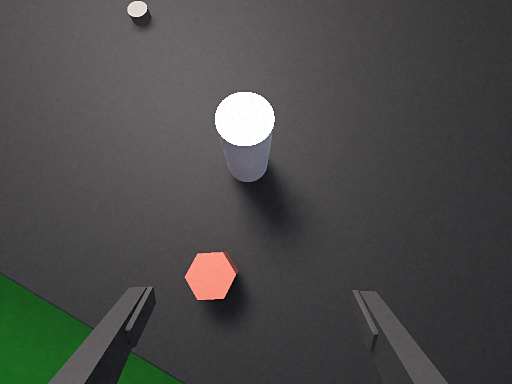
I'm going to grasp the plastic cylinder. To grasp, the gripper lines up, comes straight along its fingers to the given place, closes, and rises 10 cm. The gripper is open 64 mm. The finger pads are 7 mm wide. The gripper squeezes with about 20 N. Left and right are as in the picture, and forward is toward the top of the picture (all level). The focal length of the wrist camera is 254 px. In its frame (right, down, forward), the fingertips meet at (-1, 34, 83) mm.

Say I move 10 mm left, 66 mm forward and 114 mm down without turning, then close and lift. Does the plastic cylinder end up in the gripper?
No.

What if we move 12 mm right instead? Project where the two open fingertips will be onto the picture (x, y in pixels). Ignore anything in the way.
(192, 294) and (387, 297)

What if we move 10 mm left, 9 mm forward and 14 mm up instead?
(105, 270) and (331, 274)

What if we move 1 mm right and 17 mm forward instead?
(161, 241) and (347, 244)

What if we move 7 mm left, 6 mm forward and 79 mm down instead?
(191, 263) and (292, 264)
